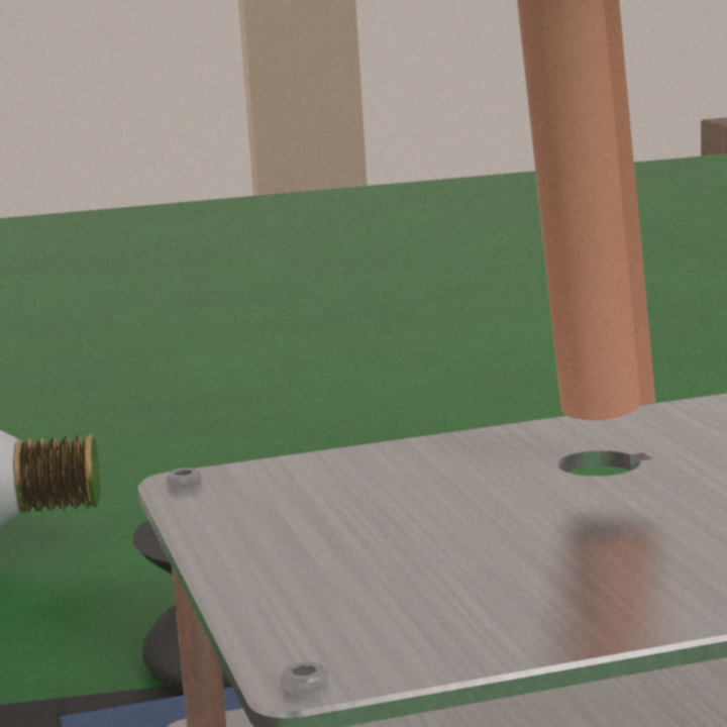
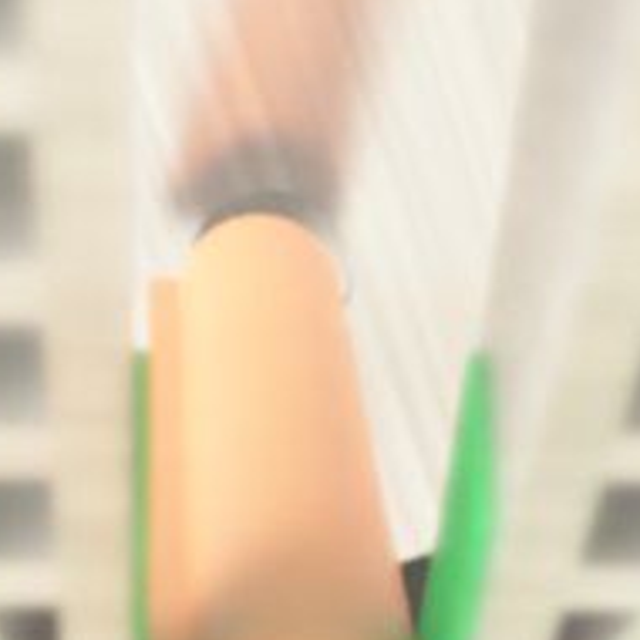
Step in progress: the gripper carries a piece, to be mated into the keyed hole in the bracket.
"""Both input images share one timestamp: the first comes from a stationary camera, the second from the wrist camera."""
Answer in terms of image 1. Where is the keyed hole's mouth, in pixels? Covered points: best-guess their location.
(598, 463)
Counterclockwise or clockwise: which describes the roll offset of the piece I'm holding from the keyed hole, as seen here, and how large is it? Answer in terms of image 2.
Clockwise, 22°.
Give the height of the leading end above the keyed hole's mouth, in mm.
7.7
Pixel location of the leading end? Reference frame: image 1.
(601, 404)
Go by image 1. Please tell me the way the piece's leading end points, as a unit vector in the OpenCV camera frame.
[0.14, 0.93, 0.33]
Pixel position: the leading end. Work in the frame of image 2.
(258, 300)
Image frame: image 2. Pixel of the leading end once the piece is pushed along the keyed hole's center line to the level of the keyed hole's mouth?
(262, 251)
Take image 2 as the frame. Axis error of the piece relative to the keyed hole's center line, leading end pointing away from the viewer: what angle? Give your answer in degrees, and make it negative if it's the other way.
6
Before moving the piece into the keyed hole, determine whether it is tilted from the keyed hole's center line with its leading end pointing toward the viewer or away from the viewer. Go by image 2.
Away
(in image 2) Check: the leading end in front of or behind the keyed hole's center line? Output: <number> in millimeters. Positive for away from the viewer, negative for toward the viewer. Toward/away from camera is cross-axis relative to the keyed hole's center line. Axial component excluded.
-1.4
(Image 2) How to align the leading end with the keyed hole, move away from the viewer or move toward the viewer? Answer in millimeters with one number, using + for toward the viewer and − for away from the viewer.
-1.4
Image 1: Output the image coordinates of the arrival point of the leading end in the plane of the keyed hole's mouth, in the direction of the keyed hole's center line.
(603, 466)
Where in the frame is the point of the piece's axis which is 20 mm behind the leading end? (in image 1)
(585, 243)
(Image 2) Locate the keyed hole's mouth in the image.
(271, 274)
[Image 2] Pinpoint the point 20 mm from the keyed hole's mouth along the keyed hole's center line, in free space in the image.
(258, 412)
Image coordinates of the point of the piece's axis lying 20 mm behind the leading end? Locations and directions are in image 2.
(271, 413)
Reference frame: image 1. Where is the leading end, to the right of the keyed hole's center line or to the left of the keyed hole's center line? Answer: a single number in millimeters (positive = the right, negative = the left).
0.5
